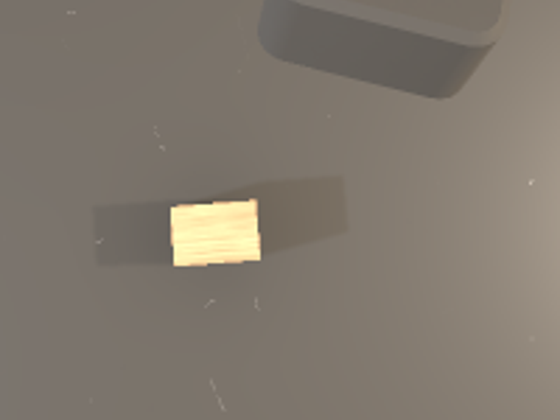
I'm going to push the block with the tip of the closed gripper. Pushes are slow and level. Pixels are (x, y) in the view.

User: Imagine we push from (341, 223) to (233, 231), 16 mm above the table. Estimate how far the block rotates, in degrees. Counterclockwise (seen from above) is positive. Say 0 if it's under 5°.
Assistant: 0
